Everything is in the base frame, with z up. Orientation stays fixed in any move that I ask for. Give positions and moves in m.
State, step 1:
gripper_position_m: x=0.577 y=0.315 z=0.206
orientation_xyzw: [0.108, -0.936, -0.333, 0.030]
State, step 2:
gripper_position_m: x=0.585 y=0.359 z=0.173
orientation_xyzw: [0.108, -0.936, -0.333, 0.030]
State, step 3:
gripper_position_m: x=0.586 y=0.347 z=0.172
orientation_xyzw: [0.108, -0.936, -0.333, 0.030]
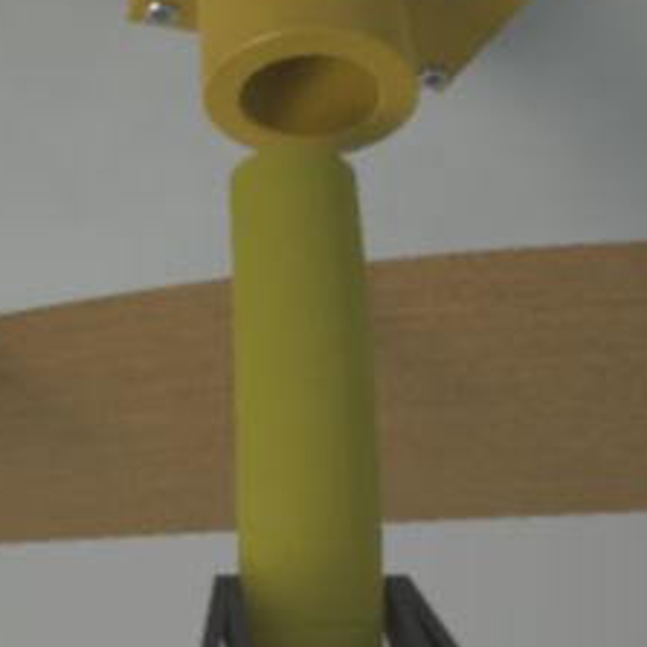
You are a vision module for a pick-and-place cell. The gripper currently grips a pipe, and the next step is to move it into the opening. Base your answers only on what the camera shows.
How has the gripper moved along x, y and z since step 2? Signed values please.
x=0.001 y=-0.012 z=-0.001
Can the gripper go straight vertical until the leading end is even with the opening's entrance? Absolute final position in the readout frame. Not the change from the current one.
x=0.586 y=0.347 z=0.158
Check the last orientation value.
[0.108, -0.936, -0.333, 0.030]
